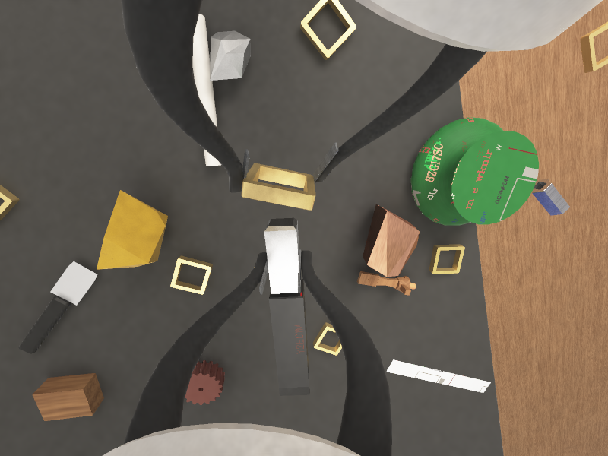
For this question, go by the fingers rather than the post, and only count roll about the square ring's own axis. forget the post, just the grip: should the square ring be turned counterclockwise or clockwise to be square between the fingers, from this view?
counterclockwise

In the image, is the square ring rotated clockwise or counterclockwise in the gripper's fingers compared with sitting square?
clockwise

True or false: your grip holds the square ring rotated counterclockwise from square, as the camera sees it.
False

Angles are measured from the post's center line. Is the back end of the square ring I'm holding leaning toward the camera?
Yes.

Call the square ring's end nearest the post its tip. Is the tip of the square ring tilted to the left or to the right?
The tip is tilted to the left.

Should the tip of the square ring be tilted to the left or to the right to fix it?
The tip should be tilted to the right.
